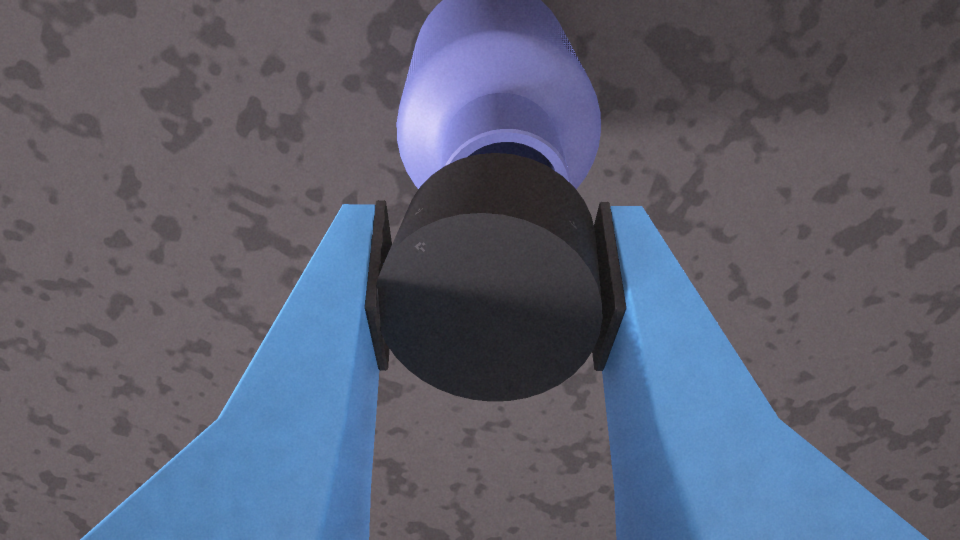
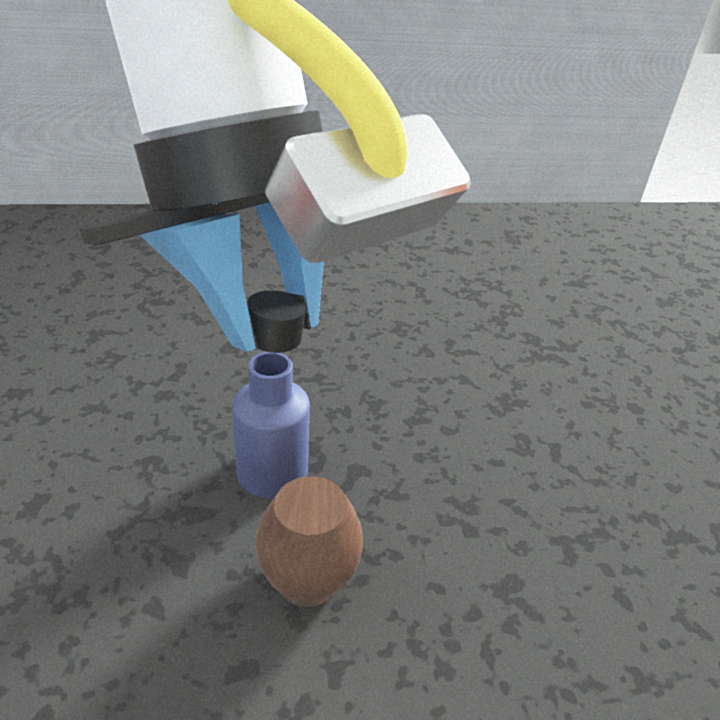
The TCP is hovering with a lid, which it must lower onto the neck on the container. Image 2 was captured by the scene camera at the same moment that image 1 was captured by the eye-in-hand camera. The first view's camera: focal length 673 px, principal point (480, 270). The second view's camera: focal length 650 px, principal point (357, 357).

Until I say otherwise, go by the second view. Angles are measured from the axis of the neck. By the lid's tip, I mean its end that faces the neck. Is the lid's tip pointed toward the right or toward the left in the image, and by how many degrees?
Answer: Toward the left, 6°

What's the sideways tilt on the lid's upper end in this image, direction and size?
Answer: Right, 6°

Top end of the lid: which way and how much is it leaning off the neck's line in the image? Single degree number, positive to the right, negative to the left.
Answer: 6°

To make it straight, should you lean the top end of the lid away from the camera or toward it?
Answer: toward

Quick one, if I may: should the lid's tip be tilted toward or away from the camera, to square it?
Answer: Away

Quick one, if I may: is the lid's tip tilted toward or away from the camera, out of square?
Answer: Toward

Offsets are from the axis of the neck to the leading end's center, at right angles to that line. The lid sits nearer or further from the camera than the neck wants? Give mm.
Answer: Further, 0.8 mm.

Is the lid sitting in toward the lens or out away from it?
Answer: out

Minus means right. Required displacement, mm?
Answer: 1.4 mm
